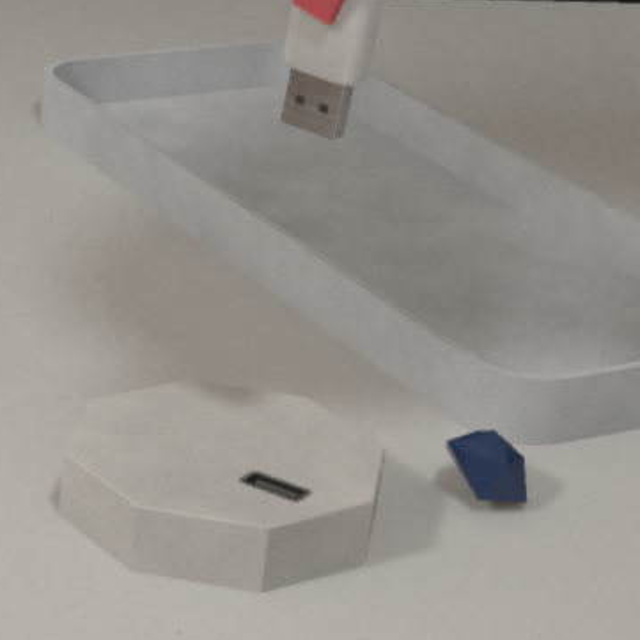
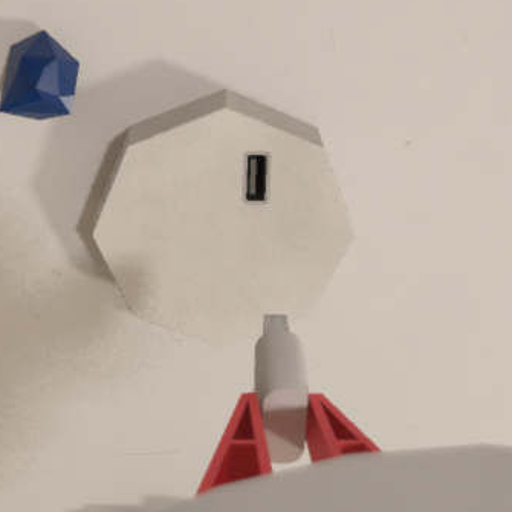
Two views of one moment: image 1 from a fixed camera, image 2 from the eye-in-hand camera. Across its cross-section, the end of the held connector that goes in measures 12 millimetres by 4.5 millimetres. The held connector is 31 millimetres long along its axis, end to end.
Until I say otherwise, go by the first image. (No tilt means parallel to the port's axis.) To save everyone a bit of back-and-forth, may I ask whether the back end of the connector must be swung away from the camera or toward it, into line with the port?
Away
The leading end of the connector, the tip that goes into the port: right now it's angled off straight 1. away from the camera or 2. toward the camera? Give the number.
1
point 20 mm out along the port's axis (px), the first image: (286, 399)
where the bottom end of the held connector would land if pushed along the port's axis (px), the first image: (268, 484)
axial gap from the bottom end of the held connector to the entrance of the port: 77.9 mm
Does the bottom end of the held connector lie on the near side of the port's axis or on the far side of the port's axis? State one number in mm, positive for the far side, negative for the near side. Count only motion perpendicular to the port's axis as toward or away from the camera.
0.5
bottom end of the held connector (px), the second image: (274, 341)
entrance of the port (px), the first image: (275, 486)
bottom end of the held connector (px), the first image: (311, 129)
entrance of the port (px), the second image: (256, 178)
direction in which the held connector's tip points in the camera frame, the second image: [-0.01, -0.45, 0.89]
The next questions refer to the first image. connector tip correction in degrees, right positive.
4
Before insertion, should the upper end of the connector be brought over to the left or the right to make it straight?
left
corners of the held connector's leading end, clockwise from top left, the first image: (279, 121), (291, 116), (344, 136), (332, 141)
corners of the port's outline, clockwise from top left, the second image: (247, 154), (267, 155), (265, 200), (246, 200)
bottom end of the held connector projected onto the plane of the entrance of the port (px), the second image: (257, 183)
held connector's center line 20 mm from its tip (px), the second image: (280, 393)
